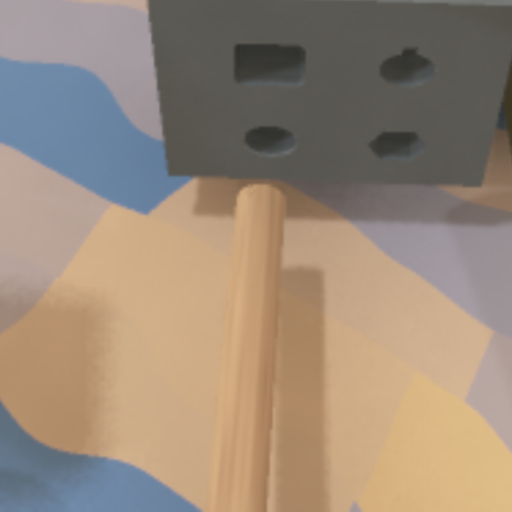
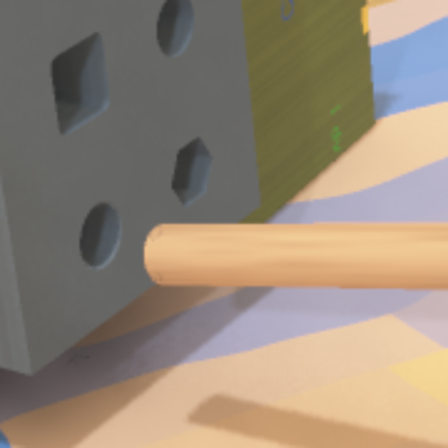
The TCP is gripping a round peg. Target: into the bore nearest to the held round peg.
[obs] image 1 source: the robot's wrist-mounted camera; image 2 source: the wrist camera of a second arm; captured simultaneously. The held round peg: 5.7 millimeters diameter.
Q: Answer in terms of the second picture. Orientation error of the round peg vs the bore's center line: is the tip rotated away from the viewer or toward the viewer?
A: Away
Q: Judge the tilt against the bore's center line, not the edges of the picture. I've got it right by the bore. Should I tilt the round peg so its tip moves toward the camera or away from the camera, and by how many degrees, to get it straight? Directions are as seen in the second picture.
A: Tip toward the camera, 6°
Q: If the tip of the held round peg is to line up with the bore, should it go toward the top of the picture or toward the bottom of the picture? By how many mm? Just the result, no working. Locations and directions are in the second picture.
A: 0.5 mm up
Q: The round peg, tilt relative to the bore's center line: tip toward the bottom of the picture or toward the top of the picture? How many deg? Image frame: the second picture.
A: 9 degrees down
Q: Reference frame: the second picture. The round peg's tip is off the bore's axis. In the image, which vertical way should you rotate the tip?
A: Up
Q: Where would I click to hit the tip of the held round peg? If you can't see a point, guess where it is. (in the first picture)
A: (261, 200)
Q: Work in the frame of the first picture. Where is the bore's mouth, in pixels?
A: (270, 141)
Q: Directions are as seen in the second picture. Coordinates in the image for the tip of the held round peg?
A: (163, 254)
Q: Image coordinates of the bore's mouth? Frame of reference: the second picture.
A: (101, 235)
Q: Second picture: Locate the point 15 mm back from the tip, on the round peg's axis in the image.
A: (295, 255)
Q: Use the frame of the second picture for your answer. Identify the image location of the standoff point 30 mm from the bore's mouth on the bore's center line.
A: (375, 293)
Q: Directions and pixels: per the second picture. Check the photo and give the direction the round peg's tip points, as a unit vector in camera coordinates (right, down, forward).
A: [-0.68, -0.03, 0.73]
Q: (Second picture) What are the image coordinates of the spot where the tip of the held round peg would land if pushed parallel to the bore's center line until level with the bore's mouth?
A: (98, 240)
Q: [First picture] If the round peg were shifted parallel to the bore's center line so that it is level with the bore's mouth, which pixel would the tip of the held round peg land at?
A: (265, 142)
